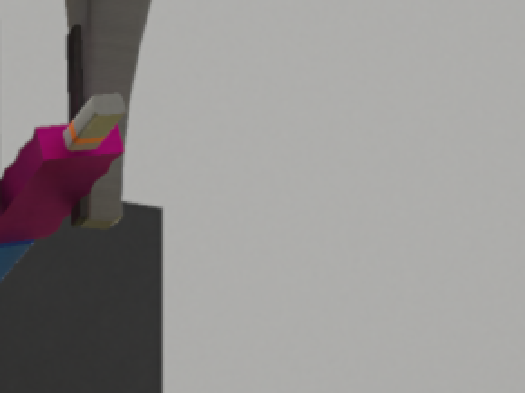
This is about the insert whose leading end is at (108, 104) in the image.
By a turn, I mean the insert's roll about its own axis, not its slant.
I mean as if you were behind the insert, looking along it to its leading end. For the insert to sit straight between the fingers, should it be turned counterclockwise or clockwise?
counterclockwise
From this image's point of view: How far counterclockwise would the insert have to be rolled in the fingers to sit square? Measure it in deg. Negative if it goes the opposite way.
-11.9
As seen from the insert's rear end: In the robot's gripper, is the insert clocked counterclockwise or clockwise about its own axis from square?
clockwise
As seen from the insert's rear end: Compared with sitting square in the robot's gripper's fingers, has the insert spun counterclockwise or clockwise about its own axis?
clockwise
